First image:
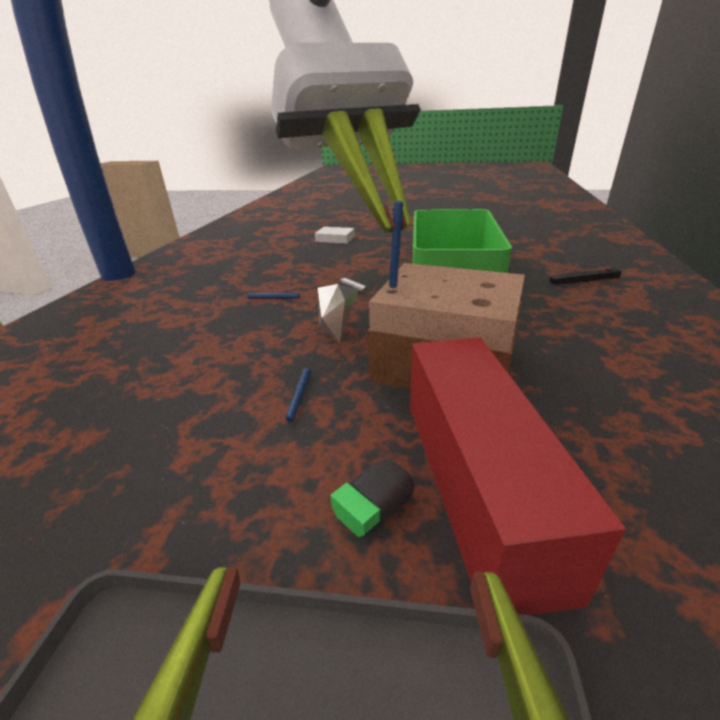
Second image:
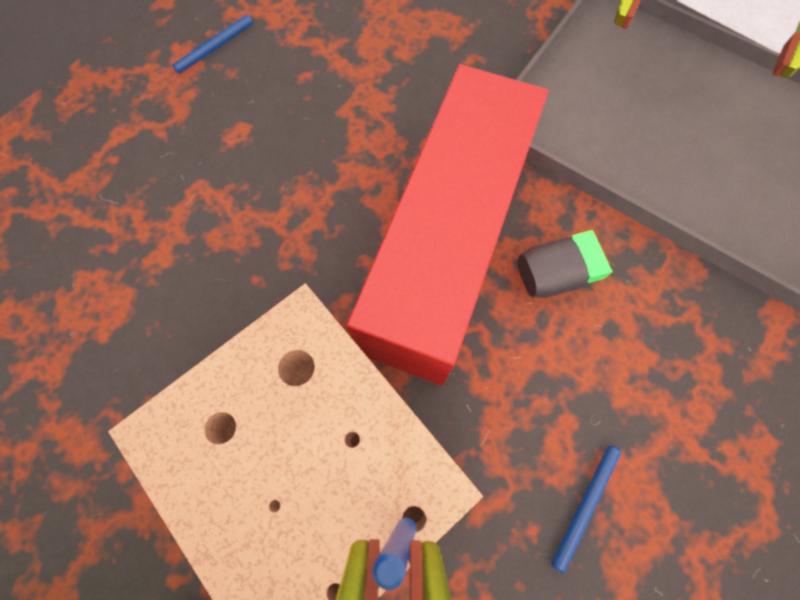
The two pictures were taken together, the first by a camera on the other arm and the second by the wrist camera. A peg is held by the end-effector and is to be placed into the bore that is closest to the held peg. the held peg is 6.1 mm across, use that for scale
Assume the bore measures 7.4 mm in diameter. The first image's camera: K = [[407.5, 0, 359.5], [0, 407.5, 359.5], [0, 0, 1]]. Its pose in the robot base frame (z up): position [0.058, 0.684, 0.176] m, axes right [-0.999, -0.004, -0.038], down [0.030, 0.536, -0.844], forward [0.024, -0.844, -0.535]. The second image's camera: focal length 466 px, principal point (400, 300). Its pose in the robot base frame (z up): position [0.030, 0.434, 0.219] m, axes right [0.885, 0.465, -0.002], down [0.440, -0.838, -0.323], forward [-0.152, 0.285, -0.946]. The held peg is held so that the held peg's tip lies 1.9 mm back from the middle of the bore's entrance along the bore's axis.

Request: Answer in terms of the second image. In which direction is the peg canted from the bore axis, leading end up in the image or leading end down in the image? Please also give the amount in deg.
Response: 0°
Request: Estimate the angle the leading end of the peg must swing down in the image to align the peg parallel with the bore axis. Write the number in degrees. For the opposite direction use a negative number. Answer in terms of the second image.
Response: 0
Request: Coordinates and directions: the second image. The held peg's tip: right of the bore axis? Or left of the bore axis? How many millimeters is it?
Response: left, 2.4 mm
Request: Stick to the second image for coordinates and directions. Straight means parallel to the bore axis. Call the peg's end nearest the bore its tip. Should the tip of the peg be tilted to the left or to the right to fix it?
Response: The tip should be tilted to the left.
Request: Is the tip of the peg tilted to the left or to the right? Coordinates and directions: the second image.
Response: The tip is tilted to the right.
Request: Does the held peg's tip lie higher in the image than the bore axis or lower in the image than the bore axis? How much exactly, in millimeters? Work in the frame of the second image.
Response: lower, 2.4 mm
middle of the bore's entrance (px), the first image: (391, 291)
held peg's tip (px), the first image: (393, 287)
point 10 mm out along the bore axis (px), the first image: (391, 277)
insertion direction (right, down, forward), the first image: [0.04, 0.84, 0.54]
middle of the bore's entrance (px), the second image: (414, 519)
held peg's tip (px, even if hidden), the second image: (406, 528)
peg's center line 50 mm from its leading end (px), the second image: (391, 564)
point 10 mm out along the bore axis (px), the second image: (415, 523)
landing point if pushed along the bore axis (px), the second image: (406, 527)
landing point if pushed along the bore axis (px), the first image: (393, 289)
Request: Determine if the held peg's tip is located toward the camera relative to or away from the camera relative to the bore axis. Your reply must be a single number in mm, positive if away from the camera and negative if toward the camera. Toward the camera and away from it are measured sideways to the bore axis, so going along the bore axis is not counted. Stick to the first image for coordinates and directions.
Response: +3.3
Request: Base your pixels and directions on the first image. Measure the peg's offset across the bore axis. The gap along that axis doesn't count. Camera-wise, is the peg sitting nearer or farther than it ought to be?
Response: farther
